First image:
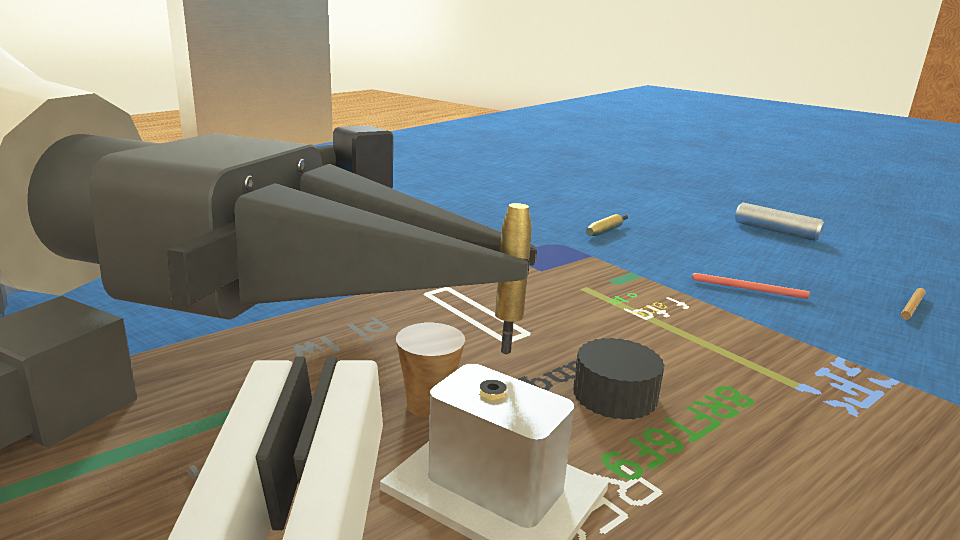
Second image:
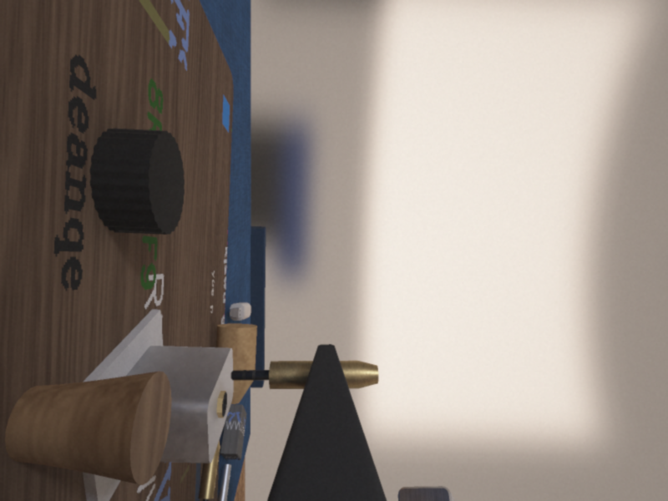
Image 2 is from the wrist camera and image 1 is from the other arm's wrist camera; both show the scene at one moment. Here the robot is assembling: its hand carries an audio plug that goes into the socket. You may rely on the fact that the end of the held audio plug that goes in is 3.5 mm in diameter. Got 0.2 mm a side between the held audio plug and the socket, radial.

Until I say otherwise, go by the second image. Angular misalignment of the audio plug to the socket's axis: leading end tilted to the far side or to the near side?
Far side
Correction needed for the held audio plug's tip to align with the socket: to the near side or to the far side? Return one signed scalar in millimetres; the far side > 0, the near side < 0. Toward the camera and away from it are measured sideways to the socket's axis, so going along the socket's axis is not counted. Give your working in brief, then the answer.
The second image: leading end at (231, 375), socket at (224, 404)
The first image: leading end at (505, 352), socket at (493, 386)
Let g be the gap along the axis, d the offset away from the second image's camera, and s the offset downward in the second image
s ≈ -10.2 mm
In the second image it looks 1.4 mm out along the axis: 0.98 g + 0.19 d + 0.01 s = 1.4
In the first image it looks 11.9 mm out along the axis: 0.84 g - 0.48 d - 0.23 s = 11.9
Solving: g = 4.0 mm, d = -12.9 mm
=> 12.9
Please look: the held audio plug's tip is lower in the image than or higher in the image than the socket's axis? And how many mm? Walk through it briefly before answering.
Leading end at (231, 375), socket at (224, 404)
Gap along the axis ≈ 3.9 mm
Pushed straight in, it lands at (220, 374)
Its miss has a component of 29.3 px toward the top of the picture
Scale that way ≈ 2.86 px/mm
Offset = 29.3 / 2.86 = 10.2 mm
=> Higher, 10.2 mm
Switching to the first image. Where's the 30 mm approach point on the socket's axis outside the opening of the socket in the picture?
(498, 303)
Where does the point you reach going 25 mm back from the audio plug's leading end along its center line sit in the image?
(511, 285)
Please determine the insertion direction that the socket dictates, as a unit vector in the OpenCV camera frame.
[-0.05, 0.92, 0.38]
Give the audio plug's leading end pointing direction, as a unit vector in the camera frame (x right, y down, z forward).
[-0.07, 0.94, 0.34]
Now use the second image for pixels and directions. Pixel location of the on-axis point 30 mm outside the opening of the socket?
(303, 406)
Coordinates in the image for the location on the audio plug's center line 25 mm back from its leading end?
(301, 374)
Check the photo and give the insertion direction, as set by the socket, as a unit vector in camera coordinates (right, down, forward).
[-1.00, -0.04, -0.03]
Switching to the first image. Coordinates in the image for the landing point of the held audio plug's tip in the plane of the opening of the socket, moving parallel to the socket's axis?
(505, 362)
